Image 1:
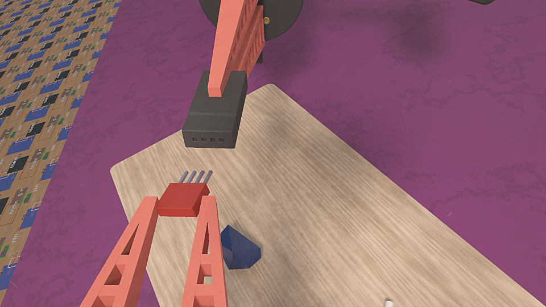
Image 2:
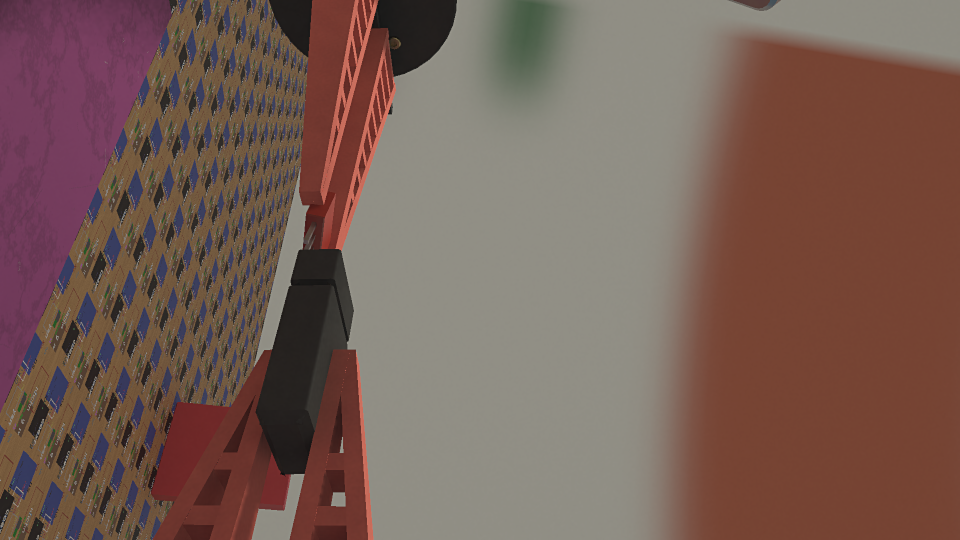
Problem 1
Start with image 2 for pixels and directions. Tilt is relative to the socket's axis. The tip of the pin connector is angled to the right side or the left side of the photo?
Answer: It is angled to the left side.
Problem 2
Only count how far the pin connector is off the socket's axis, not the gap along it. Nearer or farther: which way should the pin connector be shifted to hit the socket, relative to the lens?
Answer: Nearer
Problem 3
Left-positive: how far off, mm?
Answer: 6 mm
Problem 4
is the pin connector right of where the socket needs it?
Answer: no
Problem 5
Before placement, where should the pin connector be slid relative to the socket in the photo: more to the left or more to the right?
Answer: It should be slid more to the right.
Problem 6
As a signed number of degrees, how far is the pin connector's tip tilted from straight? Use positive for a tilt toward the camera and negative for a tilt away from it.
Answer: +9°
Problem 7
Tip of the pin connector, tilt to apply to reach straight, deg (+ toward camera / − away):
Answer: -9°
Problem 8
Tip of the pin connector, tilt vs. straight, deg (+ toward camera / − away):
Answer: 9°
